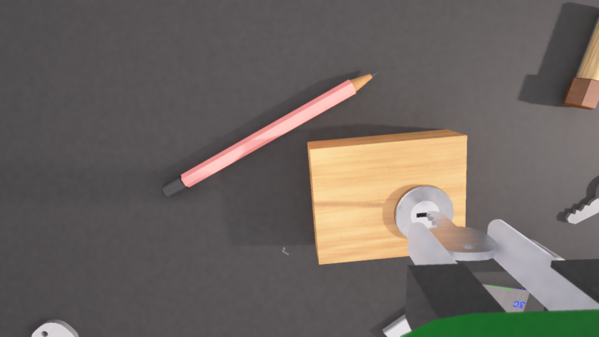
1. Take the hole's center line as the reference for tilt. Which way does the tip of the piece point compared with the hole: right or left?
Right

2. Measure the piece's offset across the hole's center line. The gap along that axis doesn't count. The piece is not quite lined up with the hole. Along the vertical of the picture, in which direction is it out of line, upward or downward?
Upward
